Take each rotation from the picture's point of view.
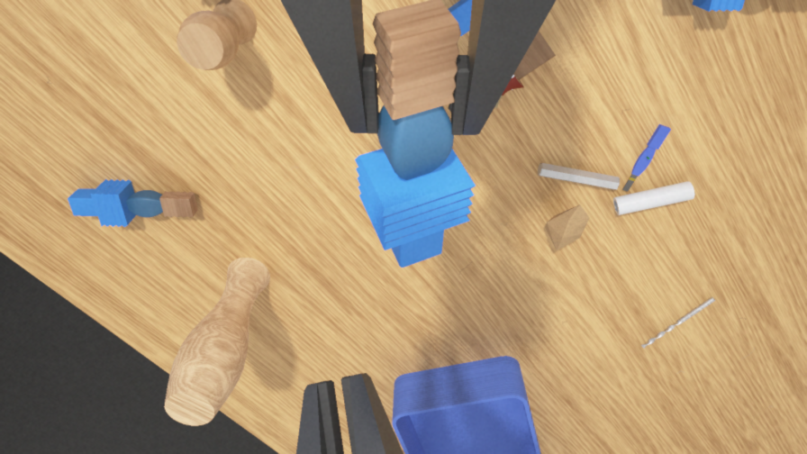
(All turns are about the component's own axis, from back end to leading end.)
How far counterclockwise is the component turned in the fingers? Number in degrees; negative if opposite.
24
